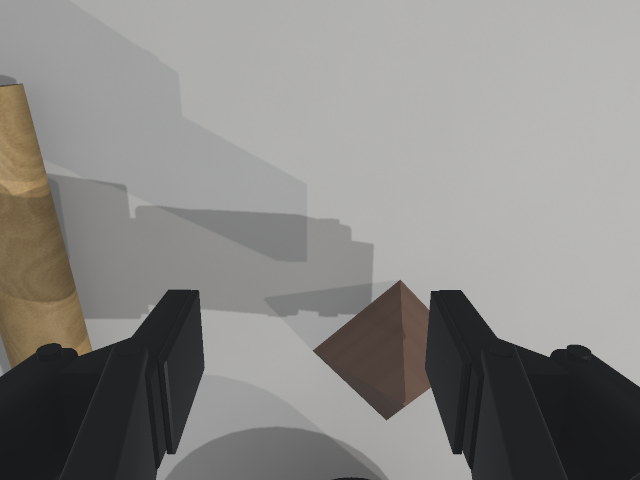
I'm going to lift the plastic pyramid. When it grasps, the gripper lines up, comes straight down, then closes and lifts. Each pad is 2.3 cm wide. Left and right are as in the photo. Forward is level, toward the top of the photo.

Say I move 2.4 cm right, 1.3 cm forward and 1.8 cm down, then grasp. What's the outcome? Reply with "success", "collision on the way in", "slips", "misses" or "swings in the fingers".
misses

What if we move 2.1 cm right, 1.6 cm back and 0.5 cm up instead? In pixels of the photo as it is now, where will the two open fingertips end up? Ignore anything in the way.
(284, 392) and (508, 392)
